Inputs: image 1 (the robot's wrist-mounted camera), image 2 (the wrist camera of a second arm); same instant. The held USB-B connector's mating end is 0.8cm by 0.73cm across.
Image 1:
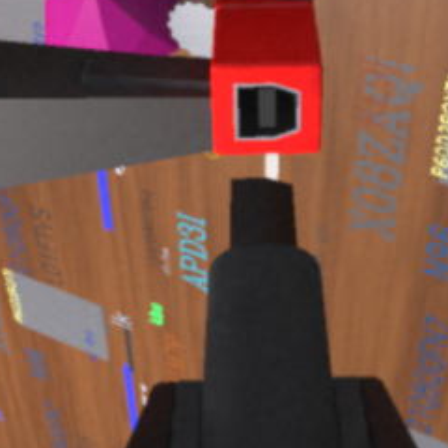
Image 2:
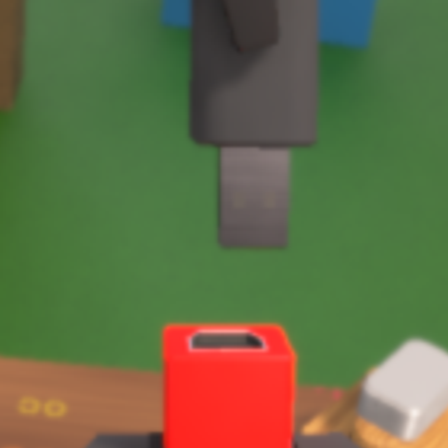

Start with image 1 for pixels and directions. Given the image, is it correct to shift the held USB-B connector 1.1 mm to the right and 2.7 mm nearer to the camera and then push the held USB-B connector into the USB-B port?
Yes. It's already straight, so go ahead.
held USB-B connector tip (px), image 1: [261, 201]
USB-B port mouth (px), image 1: [267, 111]
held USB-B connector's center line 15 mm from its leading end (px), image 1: [265, 317]
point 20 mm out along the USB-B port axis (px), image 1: [272, 237]
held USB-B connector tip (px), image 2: [250, 242]
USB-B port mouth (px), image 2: [226, 340]
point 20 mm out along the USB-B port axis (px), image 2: [228, 178]
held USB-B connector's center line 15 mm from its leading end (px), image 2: [252, 117]
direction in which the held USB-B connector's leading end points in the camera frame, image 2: [0.00, 0.97, 0.25]
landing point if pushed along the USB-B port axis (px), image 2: [248, 342]
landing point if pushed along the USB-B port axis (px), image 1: [259, 128]

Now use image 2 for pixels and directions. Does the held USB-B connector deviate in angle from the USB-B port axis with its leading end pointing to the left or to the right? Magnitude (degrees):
0°
